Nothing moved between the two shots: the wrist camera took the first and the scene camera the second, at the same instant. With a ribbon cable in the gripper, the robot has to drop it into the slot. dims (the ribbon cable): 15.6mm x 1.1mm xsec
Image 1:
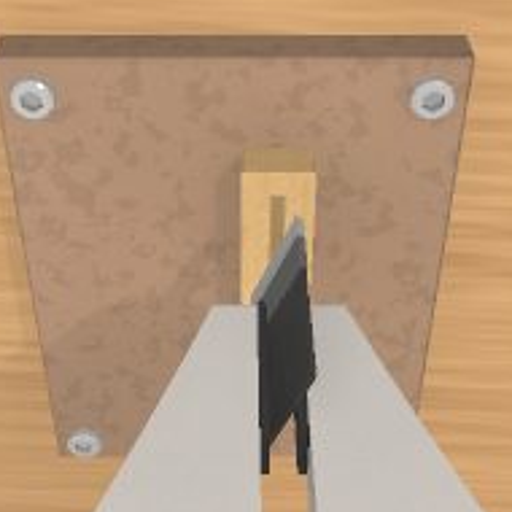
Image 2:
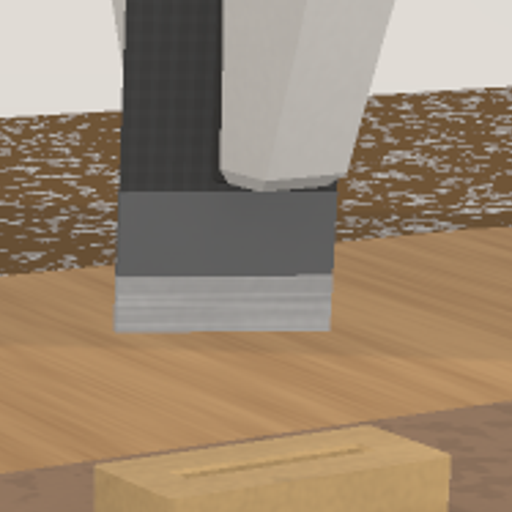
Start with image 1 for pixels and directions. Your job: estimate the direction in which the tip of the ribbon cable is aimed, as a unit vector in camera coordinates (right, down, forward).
[-0.01, -0.62, 0.79]
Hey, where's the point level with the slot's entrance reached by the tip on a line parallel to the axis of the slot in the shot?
[273, 212]
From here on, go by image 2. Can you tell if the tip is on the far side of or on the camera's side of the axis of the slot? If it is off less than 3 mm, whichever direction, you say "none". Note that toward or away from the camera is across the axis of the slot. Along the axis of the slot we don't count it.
Camera's side
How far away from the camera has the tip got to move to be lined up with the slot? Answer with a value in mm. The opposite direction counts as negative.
3.6
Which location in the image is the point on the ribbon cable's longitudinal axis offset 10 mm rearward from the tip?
[228, 190]
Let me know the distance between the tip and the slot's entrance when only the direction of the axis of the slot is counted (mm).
10.5 mm
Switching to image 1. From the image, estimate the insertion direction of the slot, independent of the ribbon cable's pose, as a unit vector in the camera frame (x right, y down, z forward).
[0.00, -0.60, 0.80]
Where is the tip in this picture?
[275, 258]
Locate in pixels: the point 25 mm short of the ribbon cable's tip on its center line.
[284, 399]
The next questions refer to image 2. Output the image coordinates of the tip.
[221, 330]
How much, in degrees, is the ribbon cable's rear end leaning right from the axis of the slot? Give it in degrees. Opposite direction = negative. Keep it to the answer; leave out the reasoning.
0.6
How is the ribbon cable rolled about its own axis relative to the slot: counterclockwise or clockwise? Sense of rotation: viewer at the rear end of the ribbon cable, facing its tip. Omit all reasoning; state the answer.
Clockwise
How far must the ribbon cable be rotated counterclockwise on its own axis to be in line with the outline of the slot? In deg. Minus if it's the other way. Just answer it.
22.3
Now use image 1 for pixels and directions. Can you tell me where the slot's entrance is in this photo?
[277, 242]
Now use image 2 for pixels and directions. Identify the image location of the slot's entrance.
[274, 460]
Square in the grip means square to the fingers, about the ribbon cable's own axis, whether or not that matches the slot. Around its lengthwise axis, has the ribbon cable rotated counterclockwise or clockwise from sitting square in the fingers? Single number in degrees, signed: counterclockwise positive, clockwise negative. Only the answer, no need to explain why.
-22.3
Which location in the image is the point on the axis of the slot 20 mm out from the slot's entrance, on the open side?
[285, 190]
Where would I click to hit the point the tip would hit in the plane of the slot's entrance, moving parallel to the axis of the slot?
[216, 471]
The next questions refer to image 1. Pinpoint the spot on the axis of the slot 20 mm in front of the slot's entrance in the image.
[281, 336]
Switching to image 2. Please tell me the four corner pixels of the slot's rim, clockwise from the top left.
[174, 471], [356, 444], [371, 450], [188, 477]
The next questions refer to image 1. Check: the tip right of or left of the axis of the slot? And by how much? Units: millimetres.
Left, 0.3 mm
